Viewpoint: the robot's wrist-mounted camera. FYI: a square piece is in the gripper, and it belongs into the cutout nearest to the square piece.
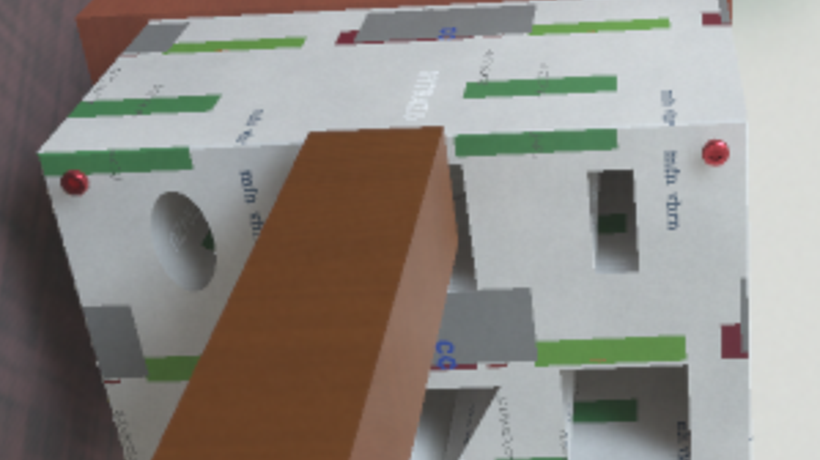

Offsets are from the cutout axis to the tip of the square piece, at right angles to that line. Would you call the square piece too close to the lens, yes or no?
Yes
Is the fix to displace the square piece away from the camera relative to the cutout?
Yes
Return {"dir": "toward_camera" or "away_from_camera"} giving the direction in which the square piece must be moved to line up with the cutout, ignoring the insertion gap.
{"dir": "away_from_camera"}
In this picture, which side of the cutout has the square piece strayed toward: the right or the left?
It has strayed toward the left.
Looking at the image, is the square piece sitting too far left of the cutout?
Yes
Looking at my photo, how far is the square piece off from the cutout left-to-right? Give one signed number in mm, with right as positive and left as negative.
-4 mm
